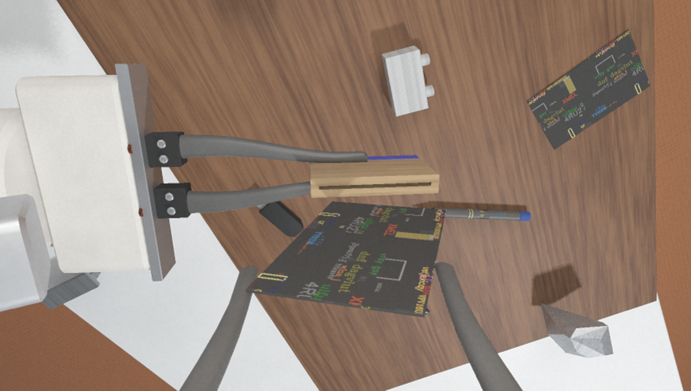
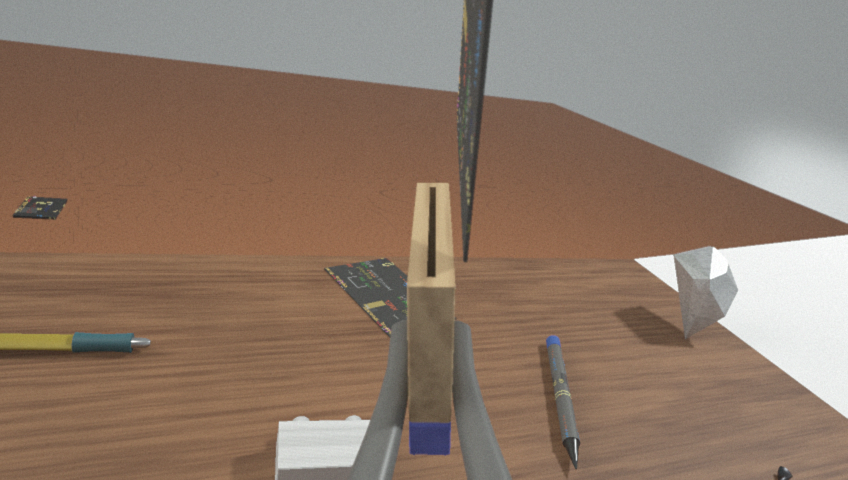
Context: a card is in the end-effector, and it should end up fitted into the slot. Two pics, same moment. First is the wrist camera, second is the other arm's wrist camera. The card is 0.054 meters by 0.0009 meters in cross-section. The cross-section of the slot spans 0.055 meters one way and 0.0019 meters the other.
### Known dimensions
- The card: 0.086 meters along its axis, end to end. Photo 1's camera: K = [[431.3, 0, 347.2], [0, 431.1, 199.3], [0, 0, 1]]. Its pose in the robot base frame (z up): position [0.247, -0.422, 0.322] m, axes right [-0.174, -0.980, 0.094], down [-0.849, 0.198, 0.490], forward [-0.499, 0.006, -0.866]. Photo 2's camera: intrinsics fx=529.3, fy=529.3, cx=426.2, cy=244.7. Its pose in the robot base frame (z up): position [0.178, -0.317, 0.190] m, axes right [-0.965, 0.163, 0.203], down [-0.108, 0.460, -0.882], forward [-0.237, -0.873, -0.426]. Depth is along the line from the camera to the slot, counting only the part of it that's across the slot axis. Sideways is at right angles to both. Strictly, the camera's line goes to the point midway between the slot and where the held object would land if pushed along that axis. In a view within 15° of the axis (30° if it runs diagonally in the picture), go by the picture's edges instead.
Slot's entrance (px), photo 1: [375, 186]
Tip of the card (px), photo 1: [387, 206]
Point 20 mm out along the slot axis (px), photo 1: [382, 198]
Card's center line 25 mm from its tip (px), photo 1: [375, 225]
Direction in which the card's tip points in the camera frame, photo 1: [0.28, -0.31, 0.91]
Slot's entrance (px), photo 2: [432, 223]
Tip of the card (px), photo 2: [461, 181]
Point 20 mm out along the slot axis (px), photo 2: [432, 145]
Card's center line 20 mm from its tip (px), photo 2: [466, 111]
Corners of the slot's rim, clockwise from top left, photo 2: [429, 187], [435, 187], [435, 276], [426, 275]
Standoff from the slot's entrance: 10 mm
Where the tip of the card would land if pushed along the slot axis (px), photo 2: [460, 217]
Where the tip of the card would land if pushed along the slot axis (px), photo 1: [383, 199]
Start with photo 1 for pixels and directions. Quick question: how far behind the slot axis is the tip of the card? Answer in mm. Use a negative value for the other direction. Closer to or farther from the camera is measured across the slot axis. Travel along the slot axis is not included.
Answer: 8
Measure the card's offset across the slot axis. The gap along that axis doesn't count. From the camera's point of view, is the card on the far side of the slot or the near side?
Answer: The far side
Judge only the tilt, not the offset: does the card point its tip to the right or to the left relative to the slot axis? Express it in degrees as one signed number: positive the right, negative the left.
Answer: 19
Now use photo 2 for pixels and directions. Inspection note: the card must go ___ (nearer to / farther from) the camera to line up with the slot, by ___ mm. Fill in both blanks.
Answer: Nearer to, 4 mm
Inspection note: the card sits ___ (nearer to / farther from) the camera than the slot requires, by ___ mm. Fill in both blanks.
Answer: Farther from, 4 mm
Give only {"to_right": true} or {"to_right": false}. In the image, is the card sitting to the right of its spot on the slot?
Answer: {"to_right": true}
